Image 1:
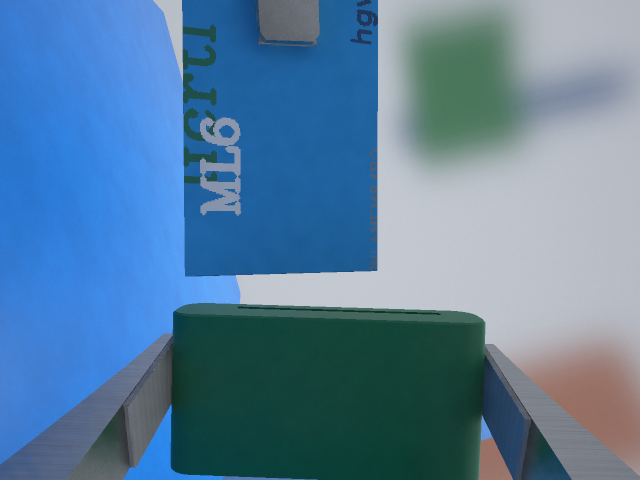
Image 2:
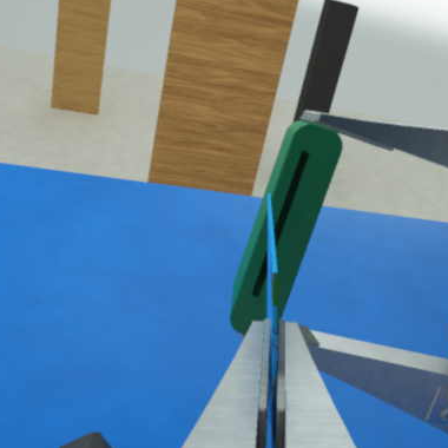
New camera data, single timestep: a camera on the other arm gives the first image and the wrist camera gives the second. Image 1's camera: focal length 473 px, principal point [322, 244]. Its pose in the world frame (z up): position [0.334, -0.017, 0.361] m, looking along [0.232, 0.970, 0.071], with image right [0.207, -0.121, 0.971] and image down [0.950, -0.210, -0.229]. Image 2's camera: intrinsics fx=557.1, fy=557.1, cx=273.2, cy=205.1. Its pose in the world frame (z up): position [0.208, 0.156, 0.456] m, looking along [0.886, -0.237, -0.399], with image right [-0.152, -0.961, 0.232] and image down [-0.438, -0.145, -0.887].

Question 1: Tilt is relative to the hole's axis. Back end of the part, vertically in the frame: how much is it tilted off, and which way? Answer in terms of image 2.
2°, down
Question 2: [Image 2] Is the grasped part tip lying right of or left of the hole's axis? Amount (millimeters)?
4 mm left
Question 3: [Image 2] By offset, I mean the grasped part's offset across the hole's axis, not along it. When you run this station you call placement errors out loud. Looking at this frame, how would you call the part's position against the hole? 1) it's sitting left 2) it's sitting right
1
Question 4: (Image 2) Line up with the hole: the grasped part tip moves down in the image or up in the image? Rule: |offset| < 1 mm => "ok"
Up
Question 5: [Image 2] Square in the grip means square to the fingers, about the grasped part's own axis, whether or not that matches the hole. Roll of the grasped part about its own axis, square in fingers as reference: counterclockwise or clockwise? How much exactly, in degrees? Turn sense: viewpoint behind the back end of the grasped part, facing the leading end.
2° counterclockwise
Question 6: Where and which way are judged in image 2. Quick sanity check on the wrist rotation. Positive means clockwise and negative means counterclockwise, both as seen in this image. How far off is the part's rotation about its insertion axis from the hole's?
-19°
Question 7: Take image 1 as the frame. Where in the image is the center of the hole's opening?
[338, 310]
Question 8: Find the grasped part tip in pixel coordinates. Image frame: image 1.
[286, 273]
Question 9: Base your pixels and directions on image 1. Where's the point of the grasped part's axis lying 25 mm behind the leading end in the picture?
[286, 182]
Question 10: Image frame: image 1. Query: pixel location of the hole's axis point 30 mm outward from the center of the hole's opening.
[341, 201]
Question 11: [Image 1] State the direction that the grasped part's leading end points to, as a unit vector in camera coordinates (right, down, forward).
[0.00, 1.00, 0.03]
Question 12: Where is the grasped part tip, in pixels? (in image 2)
[268, 270]
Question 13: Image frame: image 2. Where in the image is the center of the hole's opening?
[279, 225]
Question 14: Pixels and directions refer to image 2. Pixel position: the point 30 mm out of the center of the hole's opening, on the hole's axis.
[284, 245]
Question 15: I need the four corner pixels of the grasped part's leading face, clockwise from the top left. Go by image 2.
[267, 197], [270, 197], [269, 339], [267, 339]
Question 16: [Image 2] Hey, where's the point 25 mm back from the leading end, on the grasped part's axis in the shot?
[269, 295]
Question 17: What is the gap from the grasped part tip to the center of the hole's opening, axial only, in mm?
10
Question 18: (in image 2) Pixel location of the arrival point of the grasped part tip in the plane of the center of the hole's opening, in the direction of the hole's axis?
[267, 262]
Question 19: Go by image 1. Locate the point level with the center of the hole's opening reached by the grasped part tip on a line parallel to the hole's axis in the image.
[285, 309]
